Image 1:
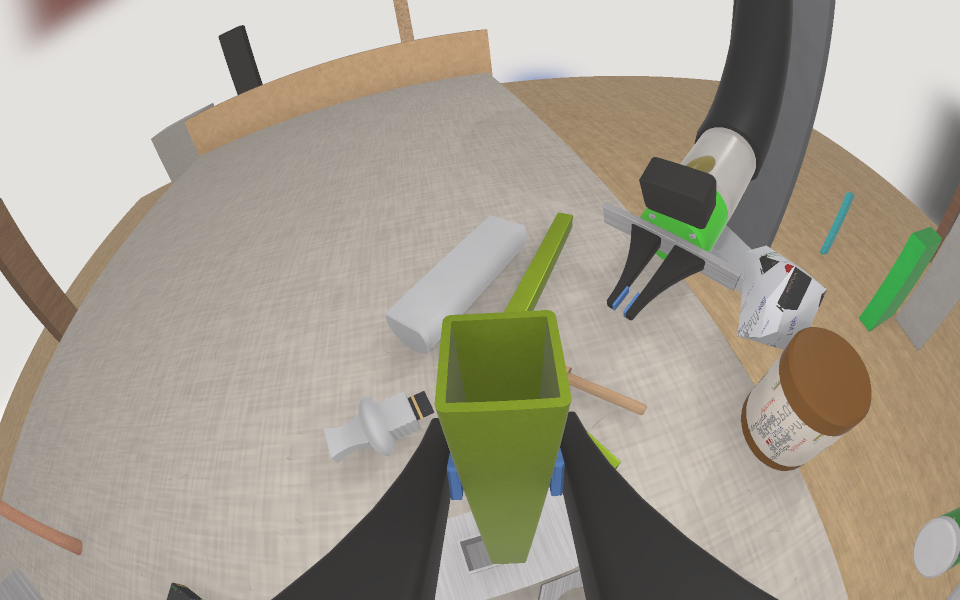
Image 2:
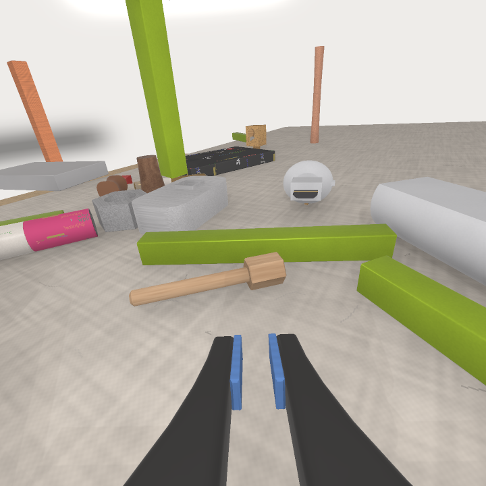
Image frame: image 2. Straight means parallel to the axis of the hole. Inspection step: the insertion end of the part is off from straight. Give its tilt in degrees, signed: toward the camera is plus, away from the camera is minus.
-5°

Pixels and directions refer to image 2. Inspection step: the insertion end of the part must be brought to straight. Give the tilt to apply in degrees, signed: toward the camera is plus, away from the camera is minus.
5°

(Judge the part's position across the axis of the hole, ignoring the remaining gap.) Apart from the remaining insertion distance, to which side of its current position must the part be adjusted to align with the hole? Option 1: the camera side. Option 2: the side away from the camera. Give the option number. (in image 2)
2

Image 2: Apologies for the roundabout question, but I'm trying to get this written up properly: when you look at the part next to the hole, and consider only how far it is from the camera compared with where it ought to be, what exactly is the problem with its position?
It's too close to the camera

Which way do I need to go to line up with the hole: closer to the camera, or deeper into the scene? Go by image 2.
Deeper into the scene.

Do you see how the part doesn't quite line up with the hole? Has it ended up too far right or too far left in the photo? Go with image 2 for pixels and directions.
It's ended up too far left.
